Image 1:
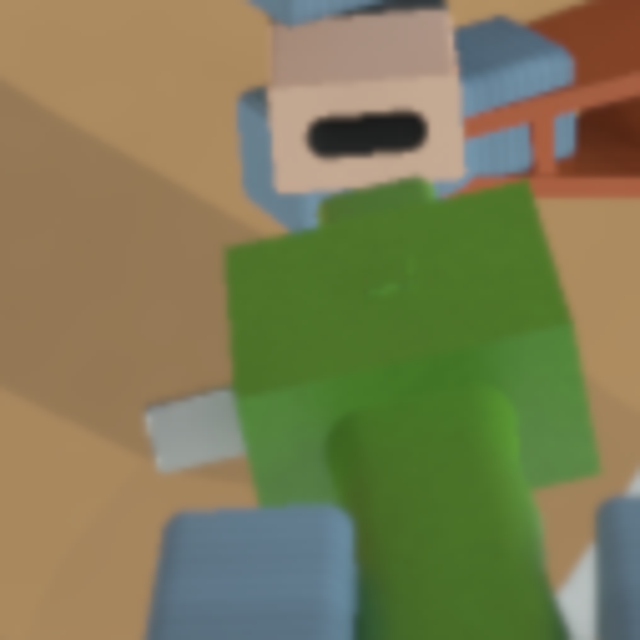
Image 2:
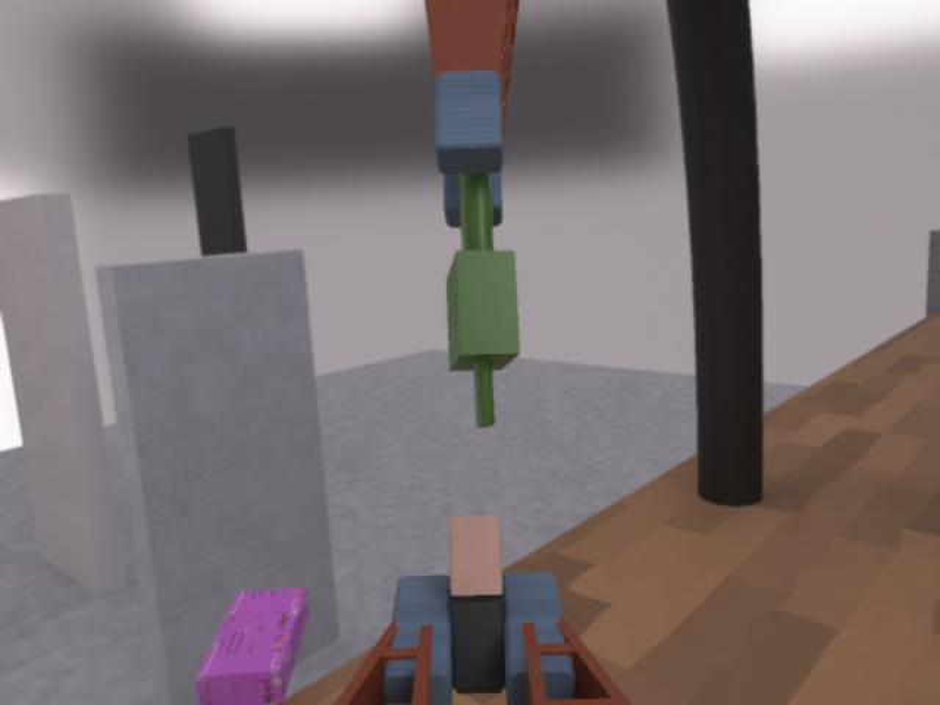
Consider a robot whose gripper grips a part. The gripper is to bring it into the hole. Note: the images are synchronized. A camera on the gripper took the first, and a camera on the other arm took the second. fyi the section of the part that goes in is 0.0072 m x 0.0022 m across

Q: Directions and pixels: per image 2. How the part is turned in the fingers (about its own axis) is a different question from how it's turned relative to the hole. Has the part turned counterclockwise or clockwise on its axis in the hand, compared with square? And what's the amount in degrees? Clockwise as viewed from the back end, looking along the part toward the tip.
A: 8.7° counterclockwise
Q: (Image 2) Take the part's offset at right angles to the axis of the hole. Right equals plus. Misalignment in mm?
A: 2 mm
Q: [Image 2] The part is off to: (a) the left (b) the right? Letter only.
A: b
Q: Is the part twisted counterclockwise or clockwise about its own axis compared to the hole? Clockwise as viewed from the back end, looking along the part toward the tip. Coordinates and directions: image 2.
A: counterclockwise
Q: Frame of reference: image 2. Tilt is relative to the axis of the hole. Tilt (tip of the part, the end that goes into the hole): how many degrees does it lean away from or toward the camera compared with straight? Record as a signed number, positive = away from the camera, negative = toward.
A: 3.1°
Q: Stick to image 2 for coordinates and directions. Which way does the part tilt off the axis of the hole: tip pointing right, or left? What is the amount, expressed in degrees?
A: 0.8° right
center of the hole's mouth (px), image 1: [367, 134]
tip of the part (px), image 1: [375, 200]
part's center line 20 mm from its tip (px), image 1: [409, 378]
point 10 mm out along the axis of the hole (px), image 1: [372, 205]
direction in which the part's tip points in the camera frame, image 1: [-0.13, -0.28, 0.95]
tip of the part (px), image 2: [485, 425]
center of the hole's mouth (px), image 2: [474, 516]
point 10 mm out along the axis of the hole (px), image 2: [472, 449]
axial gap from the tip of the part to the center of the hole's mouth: 14 mm
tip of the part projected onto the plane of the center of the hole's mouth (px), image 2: [488, 515]
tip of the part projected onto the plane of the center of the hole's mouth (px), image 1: [368, 104]
